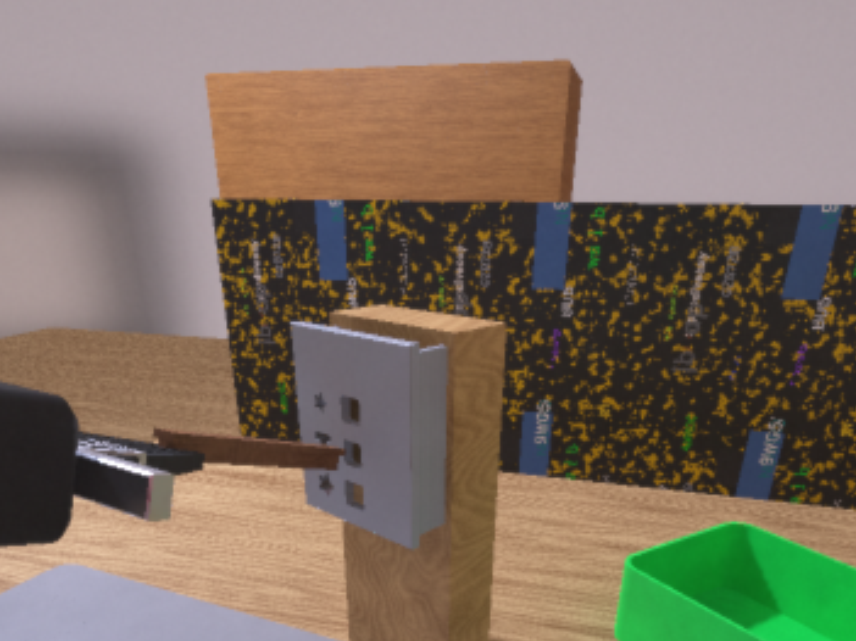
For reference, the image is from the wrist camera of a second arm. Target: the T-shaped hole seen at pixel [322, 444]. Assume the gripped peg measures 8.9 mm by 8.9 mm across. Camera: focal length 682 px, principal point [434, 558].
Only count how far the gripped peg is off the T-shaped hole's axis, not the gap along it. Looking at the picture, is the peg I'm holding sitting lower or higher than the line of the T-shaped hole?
lower
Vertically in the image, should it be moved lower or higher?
Higher
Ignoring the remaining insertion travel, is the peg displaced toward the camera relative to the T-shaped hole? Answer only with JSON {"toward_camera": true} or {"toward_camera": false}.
{"toward_camera": true}
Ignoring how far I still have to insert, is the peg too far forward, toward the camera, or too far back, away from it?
It's too far forward.
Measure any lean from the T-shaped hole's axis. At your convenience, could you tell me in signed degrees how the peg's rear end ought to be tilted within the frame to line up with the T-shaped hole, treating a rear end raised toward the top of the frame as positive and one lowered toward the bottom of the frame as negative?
-13°
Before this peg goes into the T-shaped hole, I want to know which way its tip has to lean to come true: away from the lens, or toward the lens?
Toward the lens
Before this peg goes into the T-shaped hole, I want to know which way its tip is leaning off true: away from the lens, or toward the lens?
Away from the lens
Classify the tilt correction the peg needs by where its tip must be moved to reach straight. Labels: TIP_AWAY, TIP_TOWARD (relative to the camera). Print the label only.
TIP_TOWARD
